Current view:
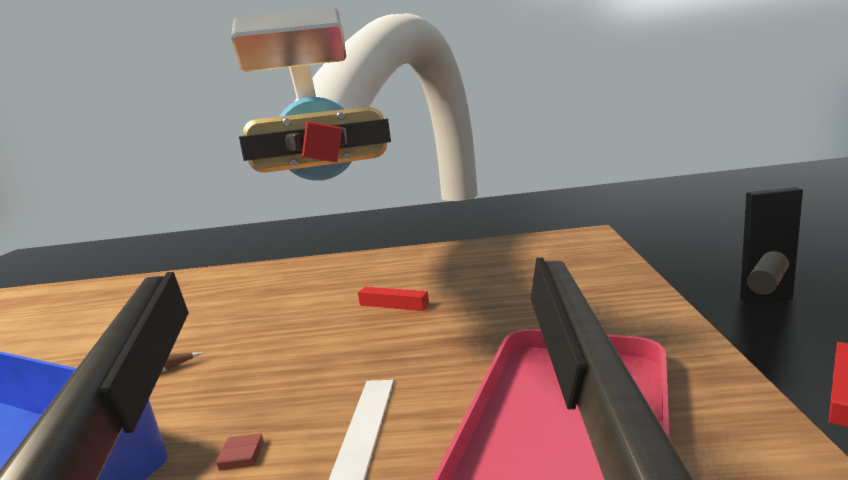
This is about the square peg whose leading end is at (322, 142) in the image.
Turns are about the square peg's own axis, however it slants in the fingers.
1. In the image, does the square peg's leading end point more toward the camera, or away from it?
toward

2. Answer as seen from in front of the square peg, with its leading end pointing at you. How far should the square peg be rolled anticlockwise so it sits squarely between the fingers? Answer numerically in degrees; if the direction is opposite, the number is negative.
+17

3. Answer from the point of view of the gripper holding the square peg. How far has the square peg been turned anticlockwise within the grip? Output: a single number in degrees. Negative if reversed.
+17
